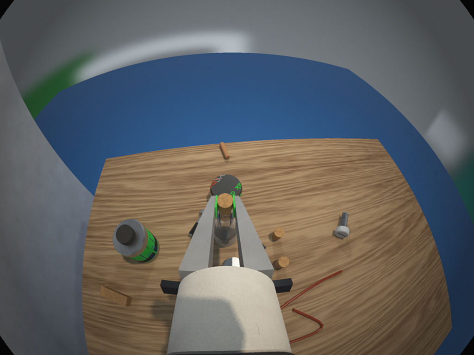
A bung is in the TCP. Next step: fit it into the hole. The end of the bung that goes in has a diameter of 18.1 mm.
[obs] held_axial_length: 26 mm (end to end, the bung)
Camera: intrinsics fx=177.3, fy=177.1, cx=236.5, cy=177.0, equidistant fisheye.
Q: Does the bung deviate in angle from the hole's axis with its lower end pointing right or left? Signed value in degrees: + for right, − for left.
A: 0
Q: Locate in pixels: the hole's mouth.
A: x=225, y=215
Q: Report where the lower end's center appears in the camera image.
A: x=225, y=210
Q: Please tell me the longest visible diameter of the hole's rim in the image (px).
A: 14 px
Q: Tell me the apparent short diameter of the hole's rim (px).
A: 12 px
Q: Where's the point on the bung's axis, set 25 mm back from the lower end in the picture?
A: x=225, y=200
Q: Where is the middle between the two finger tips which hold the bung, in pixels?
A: x=225, y=200
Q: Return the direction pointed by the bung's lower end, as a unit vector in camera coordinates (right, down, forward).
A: [-0.05, 0.59, 0.81]
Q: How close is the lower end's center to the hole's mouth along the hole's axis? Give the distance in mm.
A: Can't tell exactly at this size: about 0 to 22 mm. A closer look would help.
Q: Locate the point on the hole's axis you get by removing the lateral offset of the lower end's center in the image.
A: x=225, y=210
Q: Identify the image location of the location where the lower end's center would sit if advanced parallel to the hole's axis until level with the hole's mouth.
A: x=225, y=214
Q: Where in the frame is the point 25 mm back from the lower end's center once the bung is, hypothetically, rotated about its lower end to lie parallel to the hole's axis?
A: x=225, y=200
